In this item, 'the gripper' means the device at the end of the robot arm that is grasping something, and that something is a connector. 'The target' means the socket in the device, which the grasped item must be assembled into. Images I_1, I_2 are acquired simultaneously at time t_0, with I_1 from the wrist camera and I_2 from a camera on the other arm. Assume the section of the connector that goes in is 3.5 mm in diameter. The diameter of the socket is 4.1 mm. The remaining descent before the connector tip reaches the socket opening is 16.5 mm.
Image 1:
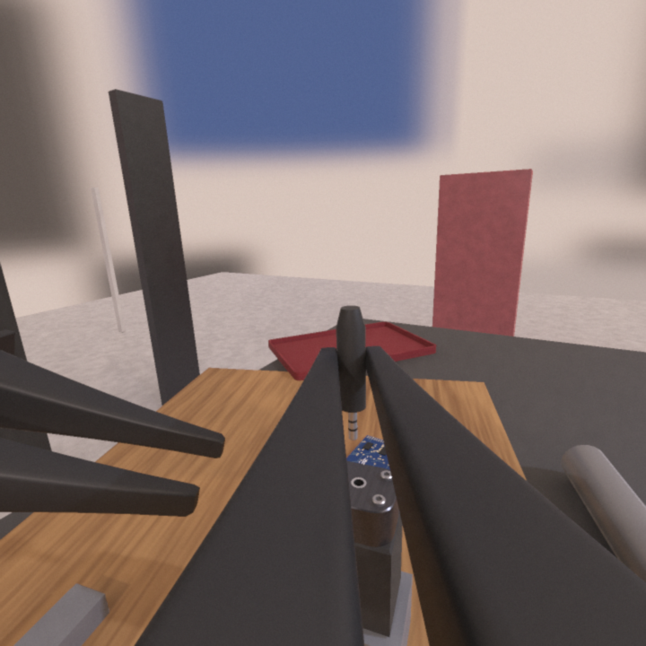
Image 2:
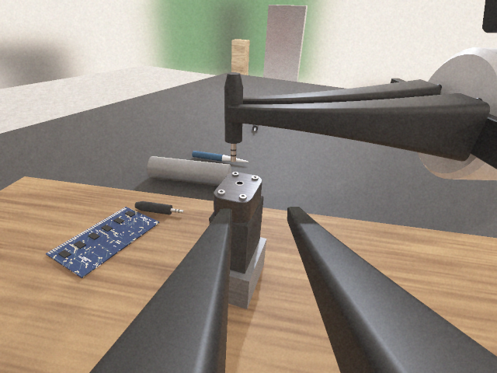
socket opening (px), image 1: (358, 482)
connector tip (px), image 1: (353, 438)
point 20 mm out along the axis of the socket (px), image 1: (358, 437)
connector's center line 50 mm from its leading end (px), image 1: (350, 313)
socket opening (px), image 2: (239, 183)
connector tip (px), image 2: (233, 161)
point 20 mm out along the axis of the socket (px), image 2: (240, 155)
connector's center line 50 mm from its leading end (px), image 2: (233, 77)
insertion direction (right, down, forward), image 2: [-0.03, 0.86, 0.51]
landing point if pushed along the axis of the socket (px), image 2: (232, 184)
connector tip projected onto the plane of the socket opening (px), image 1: (353, 474)

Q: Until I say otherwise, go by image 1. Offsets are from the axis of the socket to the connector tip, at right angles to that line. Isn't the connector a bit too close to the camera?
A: No

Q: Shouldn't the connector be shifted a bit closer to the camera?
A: Yes
